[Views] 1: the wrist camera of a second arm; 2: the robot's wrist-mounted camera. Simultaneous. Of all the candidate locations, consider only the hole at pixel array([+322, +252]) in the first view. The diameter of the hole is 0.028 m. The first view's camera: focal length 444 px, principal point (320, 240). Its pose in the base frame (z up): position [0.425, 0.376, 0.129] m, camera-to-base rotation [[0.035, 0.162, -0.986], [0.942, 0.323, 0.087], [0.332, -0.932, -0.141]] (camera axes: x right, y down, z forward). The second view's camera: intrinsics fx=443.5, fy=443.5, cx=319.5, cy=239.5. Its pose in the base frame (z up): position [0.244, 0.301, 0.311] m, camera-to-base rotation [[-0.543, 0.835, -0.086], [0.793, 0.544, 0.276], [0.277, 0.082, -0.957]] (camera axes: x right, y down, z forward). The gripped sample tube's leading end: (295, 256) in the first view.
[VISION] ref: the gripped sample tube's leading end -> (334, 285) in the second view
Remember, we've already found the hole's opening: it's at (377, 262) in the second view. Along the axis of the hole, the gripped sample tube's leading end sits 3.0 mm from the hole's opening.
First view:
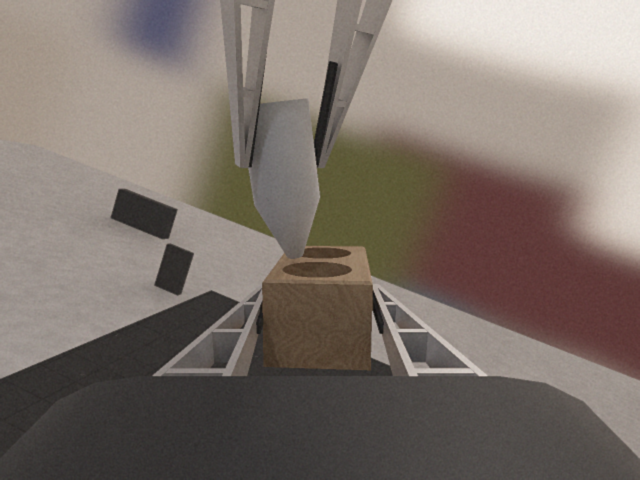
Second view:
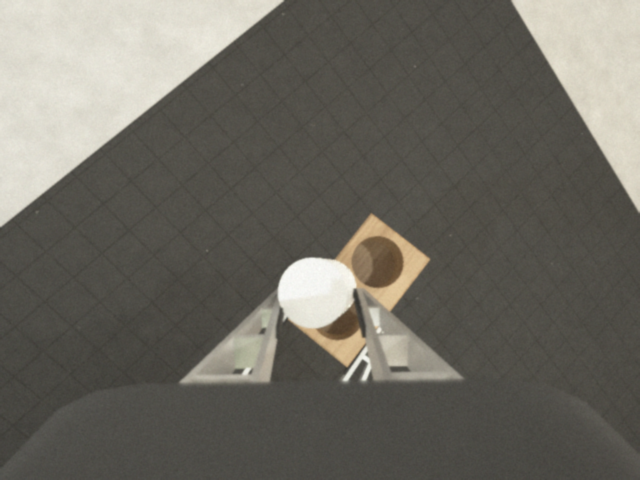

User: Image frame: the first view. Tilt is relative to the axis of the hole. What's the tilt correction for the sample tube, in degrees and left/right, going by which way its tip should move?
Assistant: 7° left

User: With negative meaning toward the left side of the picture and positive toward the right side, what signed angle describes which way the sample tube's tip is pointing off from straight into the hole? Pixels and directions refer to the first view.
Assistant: +7°

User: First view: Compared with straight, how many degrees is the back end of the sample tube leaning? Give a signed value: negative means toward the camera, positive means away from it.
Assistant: -8°

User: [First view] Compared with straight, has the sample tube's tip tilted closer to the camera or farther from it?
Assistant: Farther from the camera.

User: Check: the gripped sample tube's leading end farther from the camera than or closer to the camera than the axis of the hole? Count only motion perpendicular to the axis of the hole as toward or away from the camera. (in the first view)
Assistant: Closer

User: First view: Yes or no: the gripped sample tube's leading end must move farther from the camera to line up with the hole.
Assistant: Yes
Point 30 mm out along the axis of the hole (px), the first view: (322, 189)
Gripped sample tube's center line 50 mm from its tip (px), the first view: (278, 136)
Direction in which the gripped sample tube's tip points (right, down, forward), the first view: [0.11, 0.95, 0.29]
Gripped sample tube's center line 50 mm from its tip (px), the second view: (317, 291)
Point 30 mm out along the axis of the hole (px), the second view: (386, 258)
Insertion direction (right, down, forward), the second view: [0.00, 0.10, 0.99]
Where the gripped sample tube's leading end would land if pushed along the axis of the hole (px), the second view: (334, 285)
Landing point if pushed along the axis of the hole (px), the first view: (295, 263)
